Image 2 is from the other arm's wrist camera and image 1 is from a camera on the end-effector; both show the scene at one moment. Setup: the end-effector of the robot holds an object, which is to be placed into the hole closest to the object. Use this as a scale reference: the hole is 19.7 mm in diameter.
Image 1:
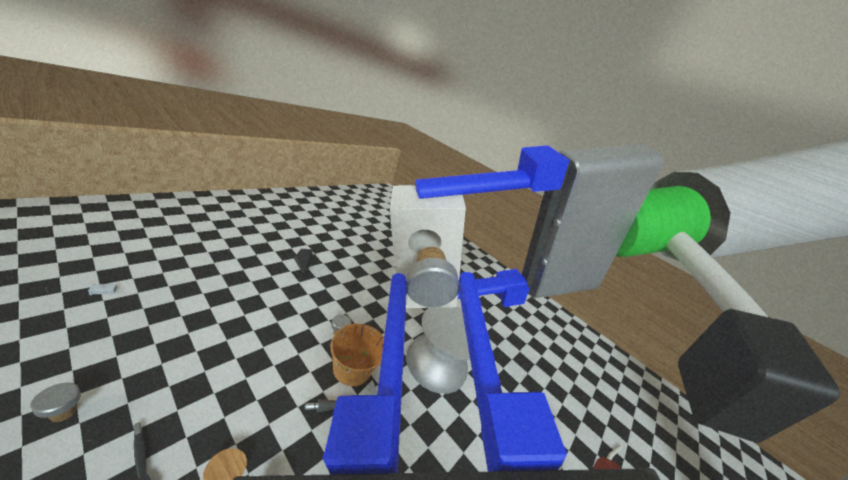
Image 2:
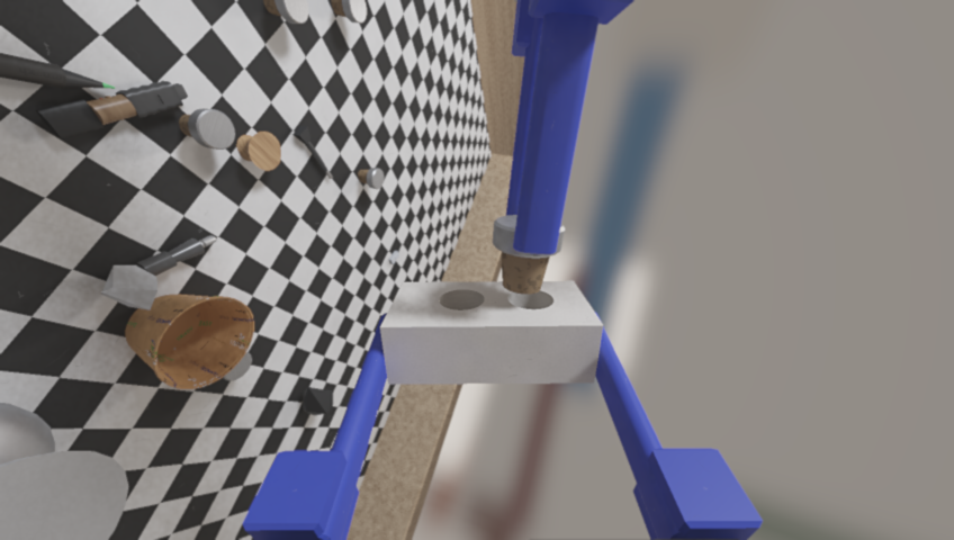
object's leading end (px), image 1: [431, 257]
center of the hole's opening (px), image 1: [424, 242]
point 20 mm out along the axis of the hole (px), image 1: [425, 266]
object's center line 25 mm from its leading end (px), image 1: [432, 287]
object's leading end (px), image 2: [521, 285]
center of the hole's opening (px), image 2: [530, 298]
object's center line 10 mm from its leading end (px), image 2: [524, 263]
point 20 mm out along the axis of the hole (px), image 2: [533, 254]
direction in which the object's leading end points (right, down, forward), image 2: [-0.06, 0.92, 0.38]
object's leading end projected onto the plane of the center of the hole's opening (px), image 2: [520, 302]
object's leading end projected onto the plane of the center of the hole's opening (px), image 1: [430, 249]
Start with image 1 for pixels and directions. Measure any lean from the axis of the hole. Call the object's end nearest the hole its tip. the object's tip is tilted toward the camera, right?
no
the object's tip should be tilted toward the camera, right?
yes
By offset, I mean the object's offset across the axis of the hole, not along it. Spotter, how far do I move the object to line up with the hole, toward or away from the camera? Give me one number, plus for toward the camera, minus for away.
+5 mm
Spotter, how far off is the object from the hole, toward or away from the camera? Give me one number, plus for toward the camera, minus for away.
-5 mm
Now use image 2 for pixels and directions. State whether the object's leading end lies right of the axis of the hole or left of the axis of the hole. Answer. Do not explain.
left
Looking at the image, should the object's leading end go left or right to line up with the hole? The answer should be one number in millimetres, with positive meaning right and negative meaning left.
+4
